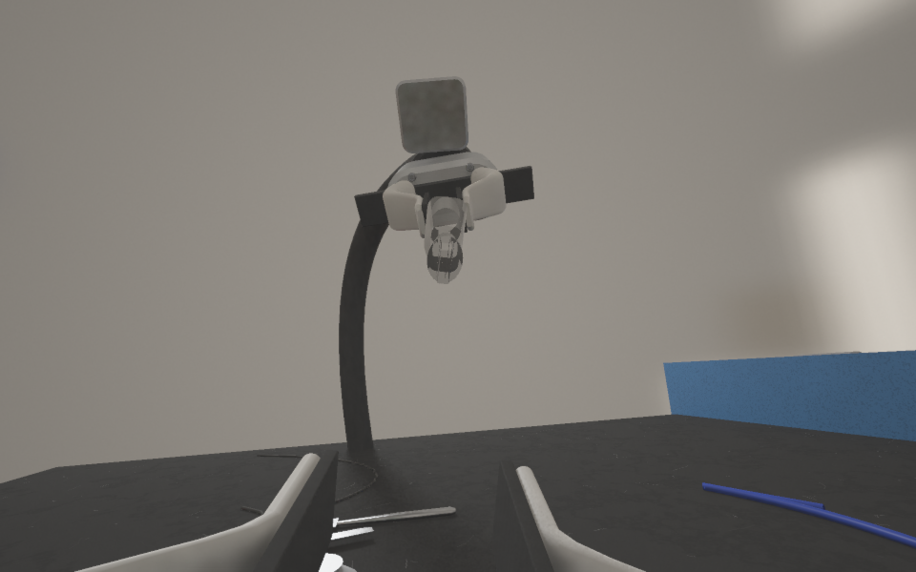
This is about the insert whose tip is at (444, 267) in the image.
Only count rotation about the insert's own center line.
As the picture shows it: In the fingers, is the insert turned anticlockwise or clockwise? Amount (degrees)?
clockwise, 16°
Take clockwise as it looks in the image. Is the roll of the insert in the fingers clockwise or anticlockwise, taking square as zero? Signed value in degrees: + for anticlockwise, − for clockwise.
-16
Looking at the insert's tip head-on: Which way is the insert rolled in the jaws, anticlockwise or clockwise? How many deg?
clockwise, 16°
